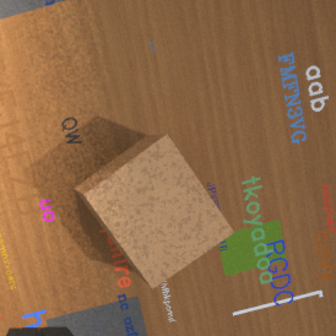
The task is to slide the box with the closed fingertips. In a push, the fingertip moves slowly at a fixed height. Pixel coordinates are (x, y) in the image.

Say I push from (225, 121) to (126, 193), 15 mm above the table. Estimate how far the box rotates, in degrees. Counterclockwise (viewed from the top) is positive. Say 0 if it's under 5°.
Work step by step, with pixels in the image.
In the image, it goes mostly left.
The center of mass is at (149, 209).
The push's line passes above the center of mass.
Pushing left, above the center of mass, turns it counterclockwise.
Answer: 53
